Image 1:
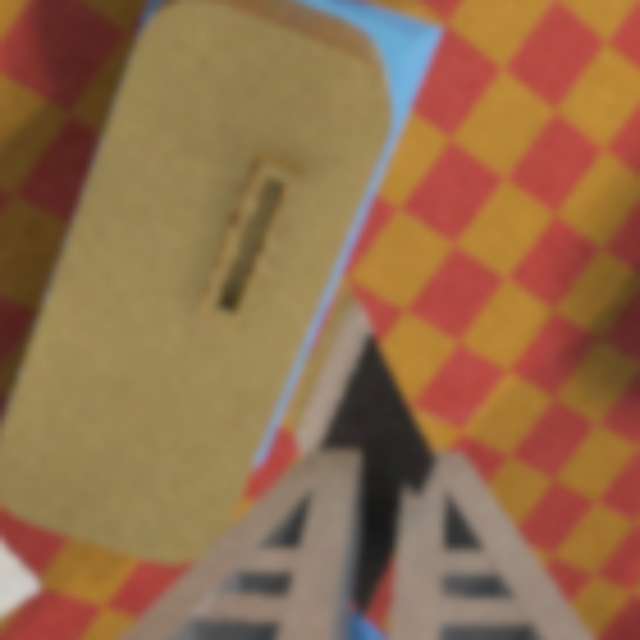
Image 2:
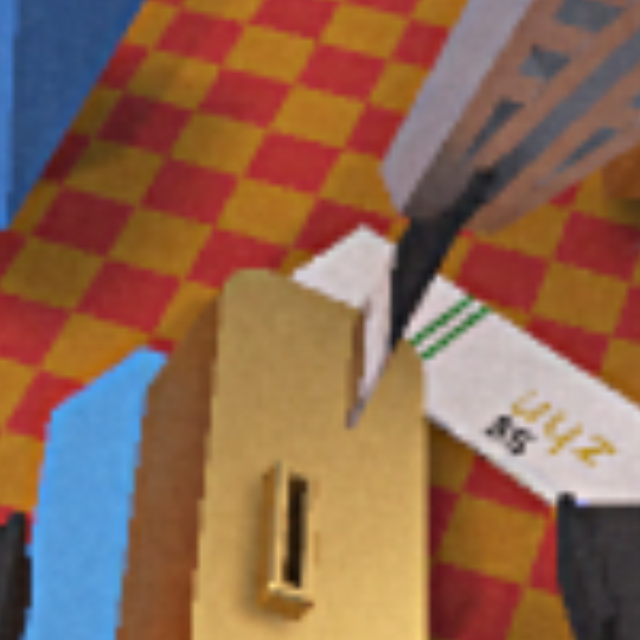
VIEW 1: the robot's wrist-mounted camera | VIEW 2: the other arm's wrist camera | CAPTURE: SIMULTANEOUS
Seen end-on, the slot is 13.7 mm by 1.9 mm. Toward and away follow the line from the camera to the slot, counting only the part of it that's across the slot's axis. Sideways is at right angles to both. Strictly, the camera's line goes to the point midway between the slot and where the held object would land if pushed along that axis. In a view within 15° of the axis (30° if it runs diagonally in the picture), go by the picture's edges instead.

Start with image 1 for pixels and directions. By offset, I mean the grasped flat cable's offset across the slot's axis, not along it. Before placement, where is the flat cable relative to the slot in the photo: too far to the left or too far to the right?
It's too far to the right.
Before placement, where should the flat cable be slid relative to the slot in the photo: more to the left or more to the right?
It should be slid more to the left.
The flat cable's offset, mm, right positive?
7 mm
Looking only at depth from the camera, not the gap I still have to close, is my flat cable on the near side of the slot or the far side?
It's on the far side.
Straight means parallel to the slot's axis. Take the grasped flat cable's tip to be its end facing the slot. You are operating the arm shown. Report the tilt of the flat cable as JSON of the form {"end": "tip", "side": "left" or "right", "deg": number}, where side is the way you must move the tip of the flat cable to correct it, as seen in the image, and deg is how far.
{"end": "tip", "side": "right", "deg": 10}
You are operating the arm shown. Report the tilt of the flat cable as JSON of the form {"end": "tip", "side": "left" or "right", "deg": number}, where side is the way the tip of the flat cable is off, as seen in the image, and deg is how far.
{"end": "tip", "side": "left", "deg": 10}
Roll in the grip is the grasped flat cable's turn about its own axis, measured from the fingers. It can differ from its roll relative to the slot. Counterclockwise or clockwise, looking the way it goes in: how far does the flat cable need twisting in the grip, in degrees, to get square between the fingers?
counterclockwise, 24 degrees
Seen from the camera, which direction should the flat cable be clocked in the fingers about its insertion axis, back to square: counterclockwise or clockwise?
counterclockwise
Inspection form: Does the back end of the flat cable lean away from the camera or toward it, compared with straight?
The back end leans 2° away from the camera.
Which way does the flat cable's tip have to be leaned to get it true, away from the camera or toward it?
Away
